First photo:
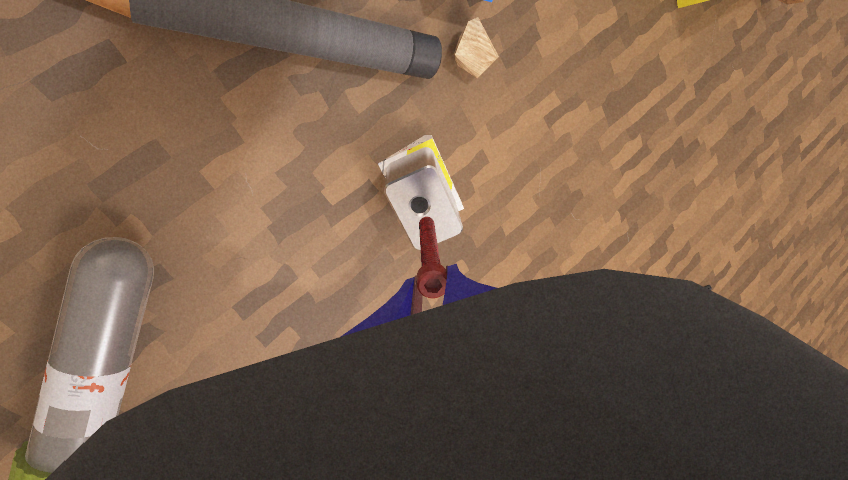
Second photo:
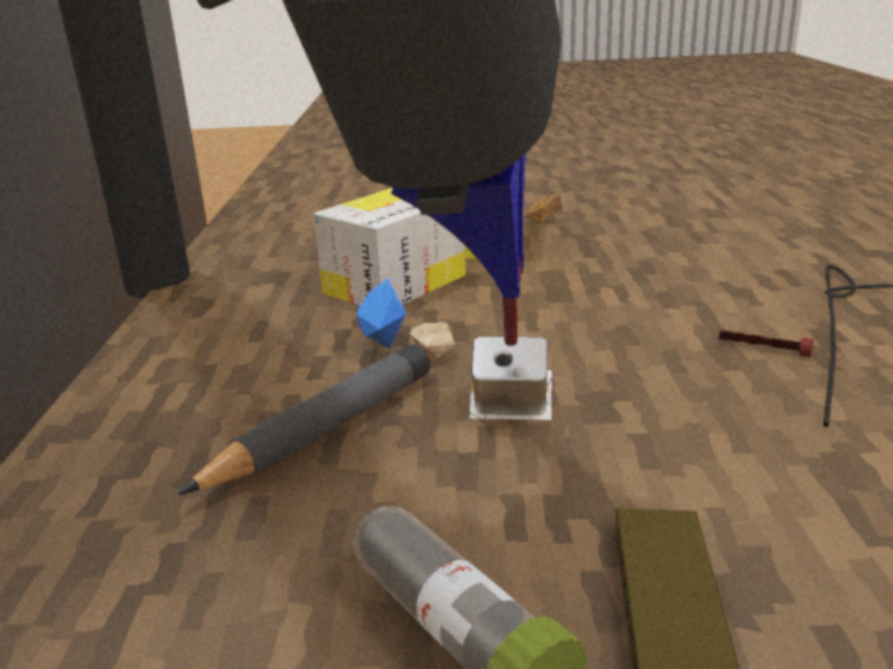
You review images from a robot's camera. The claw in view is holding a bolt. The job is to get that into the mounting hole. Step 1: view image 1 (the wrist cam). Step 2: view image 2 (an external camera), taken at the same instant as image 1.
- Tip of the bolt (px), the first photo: (426, 223)
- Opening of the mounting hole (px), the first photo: (419, 206)
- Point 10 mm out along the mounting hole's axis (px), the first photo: (420, 215)
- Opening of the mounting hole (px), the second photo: (503, 358)
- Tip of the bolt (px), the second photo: (510, 341)
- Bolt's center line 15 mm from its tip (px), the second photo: (510, 319)
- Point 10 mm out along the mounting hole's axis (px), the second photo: (502, 344)
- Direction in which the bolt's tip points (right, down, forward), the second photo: [0.08, 0.61, 0.79]
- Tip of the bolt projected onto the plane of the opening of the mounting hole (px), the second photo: (511, 357)
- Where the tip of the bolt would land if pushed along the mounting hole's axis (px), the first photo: (425, 212)

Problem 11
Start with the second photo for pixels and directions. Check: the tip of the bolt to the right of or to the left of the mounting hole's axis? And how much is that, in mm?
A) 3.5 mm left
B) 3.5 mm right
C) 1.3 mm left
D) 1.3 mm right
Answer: B

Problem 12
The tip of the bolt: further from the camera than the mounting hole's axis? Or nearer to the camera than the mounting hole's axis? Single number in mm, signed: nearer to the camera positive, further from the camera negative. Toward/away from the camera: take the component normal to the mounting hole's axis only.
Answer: -0.8
